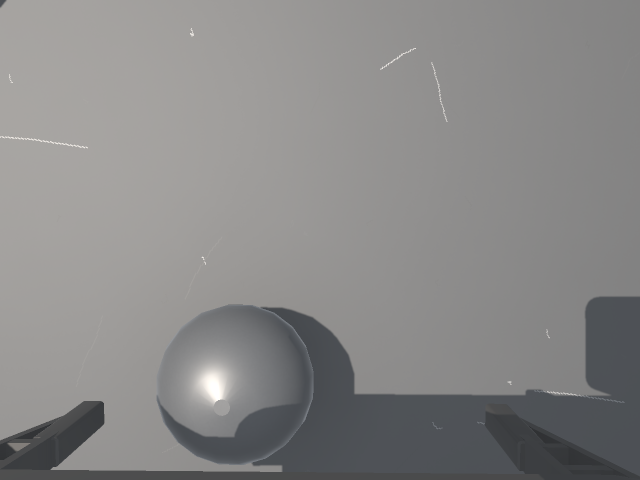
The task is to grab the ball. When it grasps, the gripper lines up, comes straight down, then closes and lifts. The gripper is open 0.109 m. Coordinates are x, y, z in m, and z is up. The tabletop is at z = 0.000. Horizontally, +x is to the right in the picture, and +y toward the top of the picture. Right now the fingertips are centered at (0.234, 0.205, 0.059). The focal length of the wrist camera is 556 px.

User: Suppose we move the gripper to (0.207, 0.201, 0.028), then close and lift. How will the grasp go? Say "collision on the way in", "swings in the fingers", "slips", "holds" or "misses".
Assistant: holds

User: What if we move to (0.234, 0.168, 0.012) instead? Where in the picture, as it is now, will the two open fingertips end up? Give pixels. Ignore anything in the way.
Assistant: (156, 471) and (448, 473)
